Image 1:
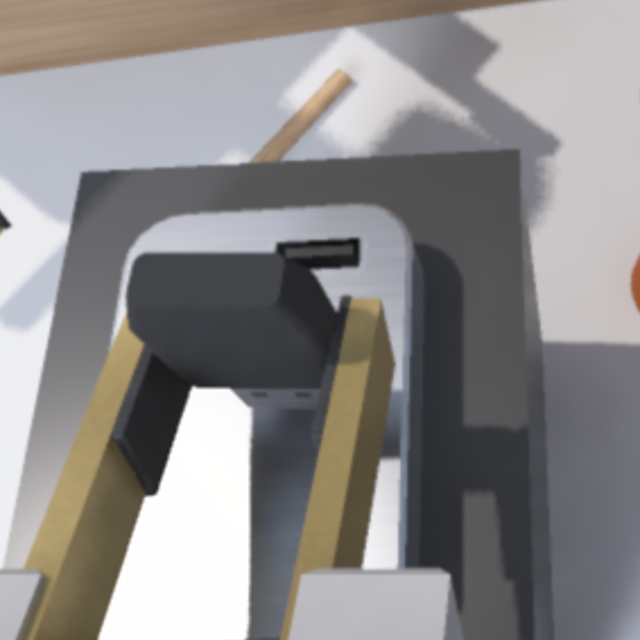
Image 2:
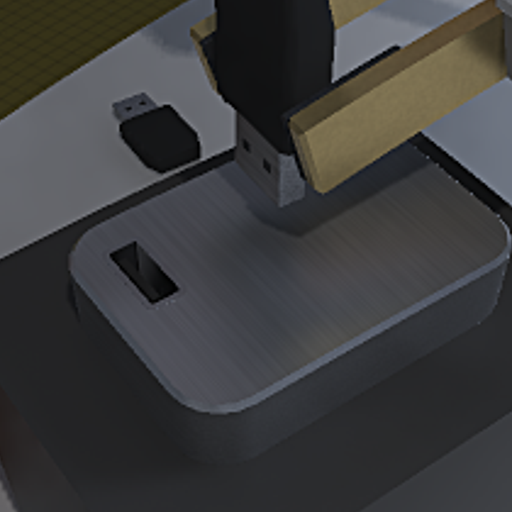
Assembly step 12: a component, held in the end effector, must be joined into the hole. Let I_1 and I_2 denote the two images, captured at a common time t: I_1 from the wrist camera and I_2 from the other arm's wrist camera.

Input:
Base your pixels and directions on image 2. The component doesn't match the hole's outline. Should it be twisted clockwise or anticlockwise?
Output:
anticlockwise

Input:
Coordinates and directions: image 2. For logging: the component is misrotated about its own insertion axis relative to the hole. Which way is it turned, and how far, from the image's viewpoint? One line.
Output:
clockwise 3 degrees

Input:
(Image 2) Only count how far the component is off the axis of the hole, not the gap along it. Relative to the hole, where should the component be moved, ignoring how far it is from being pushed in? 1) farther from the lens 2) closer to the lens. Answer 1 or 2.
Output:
2

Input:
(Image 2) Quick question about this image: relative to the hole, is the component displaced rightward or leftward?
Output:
It's displaced rightward.

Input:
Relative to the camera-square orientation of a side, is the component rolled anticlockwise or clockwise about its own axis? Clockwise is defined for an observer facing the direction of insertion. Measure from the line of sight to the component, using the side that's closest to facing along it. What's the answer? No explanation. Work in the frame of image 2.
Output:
Anticlockwise
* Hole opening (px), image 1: (317, 254)
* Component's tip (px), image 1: (295, 390)
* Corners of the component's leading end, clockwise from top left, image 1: (251, 374), (344, 374), (340, 408), (246, 408)
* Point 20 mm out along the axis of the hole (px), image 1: (281, 188)
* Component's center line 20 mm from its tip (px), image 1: (251, 336)
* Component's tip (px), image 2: (269, 179)
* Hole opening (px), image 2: (143, 272)
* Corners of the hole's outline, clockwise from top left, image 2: (107, 254), (135, 240), (181, 290), (152, 305)
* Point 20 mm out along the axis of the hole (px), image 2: (131, 166)
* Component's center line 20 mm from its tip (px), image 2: (271, 69)
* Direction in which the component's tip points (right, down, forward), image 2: [-0.03, 0.49, 0.87]
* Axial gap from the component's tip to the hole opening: 6 mm
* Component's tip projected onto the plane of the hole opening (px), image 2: (268, 209)
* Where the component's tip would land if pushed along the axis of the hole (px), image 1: (306, 404)
